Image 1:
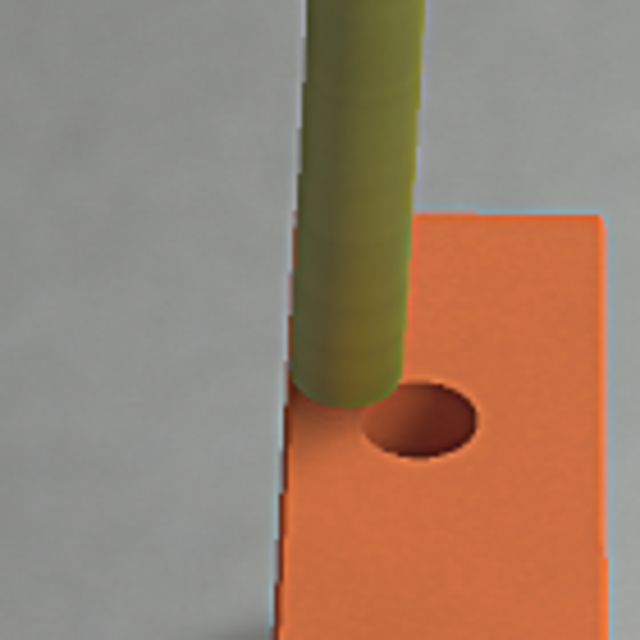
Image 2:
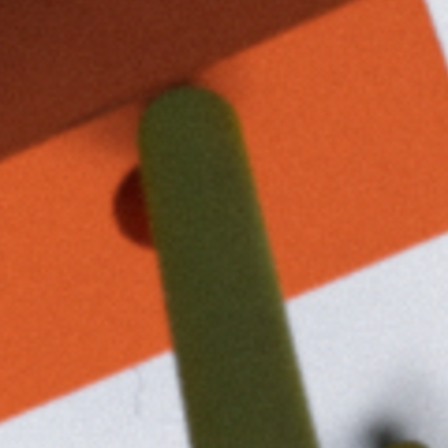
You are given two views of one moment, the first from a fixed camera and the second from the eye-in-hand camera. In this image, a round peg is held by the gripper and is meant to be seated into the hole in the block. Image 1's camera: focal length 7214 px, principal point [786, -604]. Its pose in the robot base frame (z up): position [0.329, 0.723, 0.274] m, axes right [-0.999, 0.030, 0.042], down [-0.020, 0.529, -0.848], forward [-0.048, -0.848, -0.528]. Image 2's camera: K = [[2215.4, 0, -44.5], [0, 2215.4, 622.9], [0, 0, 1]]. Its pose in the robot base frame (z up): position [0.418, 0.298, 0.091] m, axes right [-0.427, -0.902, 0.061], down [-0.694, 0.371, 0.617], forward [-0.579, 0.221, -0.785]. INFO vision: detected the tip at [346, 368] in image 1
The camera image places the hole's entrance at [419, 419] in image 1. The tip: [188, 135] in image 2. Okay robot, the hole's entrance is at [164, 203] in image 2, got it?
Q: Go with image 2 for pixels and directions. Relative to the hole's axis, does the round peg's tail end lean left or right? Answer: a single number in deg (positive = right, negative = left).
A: -3
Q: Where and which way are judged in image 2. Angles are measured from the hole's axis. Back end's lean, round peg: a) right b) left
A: b
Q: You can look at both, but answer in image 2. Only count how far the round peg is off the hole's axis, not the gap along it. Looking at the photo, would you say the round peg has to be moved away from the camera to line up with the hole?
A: Yes
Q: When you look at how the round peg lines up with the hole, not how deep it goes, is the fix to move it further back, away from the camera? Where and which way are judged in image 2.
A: Yes
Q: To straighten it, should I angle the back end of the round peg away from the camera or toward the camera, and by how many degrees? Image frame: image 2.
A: Toward the camera, 2 degrees
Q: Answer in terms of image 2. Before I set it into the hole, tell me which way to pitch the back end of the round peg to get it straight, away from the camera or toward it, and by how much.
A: Toward the camera by 2°
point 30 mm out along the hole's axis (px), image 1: [425, 96]
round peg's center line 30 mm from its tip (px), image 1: [363, 60]
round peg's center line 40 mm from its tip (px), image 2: [250, 431]
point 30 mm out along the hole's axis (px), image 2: [221, 398]
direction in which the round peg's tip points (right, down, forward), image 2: [-0.02, -0.66, 0.75]
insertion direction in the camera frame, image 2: [-0.06, -0.62, 0.78]
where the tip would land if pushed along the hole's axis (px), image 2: [186, 127]
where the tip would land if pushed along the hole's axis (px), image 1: [345, 383]
